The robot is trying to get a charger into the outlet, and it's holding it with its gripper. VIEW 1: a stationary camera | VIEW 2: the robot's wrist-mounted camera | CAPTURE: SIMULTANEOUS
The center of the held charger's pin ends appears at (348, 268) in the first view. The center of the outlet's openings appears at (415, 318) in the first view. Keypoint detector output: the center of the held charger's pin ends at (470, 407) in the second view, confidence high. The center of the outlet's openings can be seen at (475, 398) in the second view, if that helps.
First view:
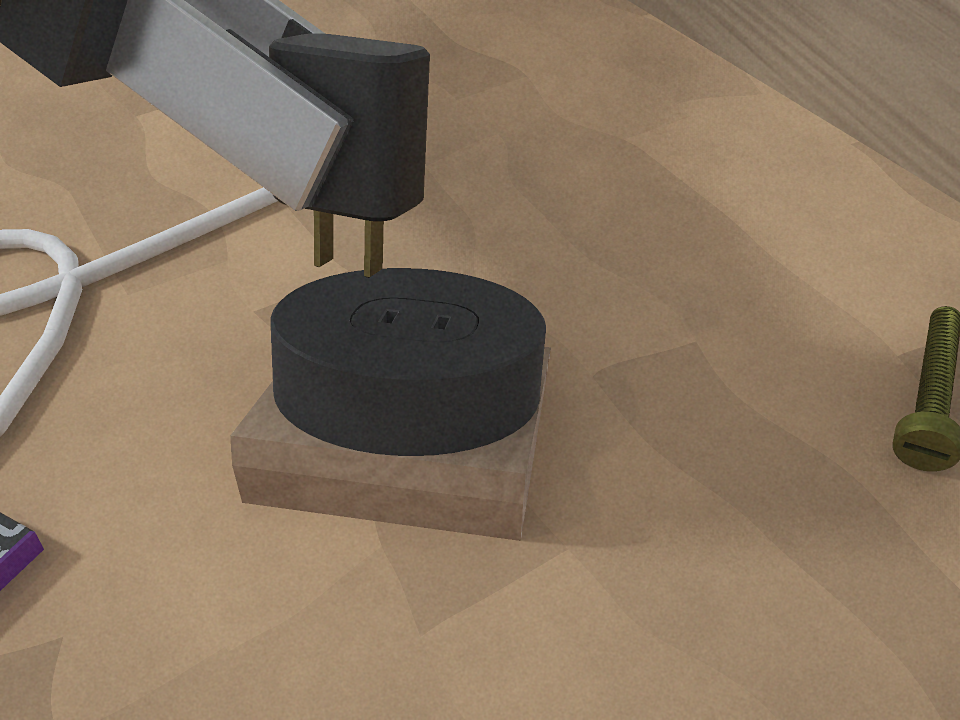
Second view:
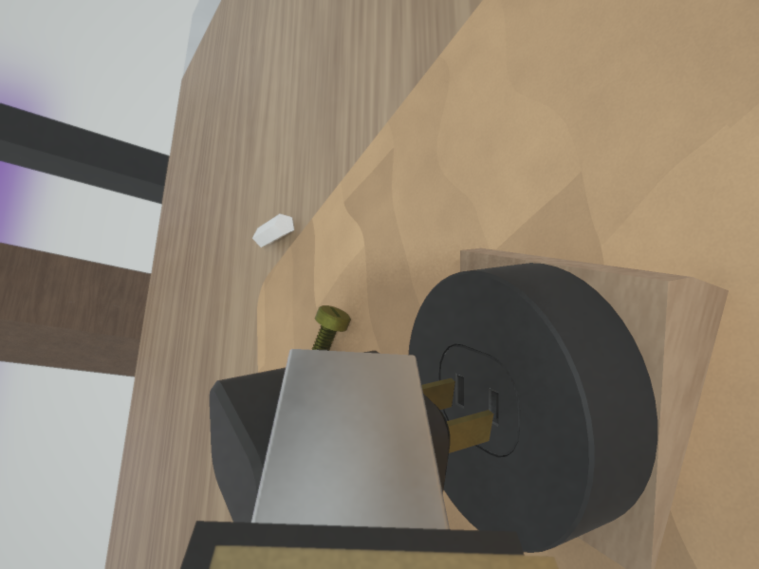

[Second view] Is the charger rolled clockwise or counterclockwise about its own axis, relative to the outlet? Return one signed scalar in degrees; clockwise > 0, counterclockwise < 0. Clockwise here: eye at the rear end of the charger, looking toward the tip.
+13
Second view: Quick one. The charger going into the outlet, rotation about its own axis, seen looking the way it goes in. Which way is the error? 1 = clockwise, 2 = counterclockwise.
1
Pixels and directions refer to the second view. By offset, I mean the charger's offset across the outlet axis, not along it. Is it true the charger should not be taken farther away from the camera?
No
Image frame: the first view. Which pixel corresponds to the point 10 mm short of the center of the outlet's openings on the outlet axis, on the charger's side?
(416, 279)
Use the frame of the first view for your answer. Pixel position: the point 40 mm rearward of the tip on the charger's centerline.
(350, 89)
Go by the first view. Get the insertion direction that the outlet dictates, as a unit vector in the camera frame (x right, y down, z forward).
[-0.06, 0.90, 0.43]
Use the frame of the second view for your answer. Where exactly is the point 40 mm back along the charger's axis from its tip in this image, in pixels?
(284, 458)
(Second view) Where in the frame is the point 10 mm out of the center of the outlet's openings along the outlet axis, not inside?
(441, 407)
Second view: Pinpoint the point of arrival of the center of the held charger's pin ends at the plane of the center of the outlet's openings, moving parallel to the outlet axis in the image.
(519, 394)
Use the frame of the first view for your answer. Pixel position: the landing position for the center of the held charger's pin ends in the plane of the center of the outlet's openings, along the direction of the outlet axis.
(348, 321)
